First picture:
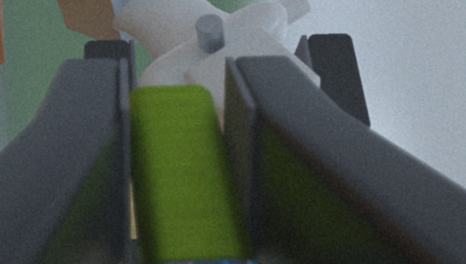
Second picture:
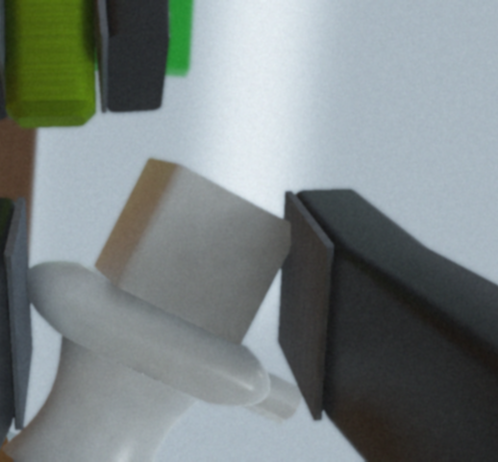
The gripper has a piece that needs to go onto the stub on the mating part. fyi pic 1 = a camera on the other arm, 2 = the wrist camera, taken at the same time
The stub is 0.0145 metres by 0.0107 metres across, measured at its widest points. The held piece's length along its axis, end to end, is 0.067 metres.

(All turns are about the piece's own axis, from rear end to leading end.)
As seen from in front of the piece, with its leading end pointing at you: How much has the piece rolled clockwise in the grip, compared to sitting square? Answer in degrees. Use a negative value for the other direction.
-12

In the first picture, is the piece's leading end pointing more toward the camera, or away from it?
Toward

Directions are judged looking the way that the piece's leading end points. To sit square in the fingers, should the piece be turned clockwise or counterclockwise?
Counterclockwise
